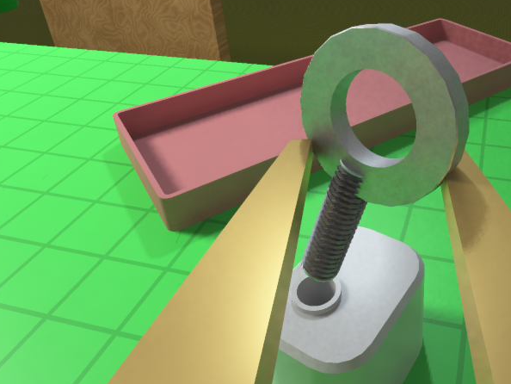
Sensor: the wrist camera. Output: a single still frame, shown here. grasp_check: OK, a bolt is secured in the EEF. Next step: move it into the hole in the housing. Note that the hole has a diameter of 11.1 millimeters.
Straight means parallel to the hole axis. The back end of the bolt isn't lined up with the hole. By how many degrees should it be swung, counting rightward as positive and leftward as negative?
-20°
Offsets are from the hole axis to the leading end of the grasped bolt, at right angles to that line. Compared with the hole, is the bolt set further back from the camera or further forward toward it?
Further forward
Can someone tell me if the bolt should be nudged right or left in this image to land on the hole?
It should be nudged left.
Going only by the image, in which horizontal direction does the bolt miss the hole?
Rightward
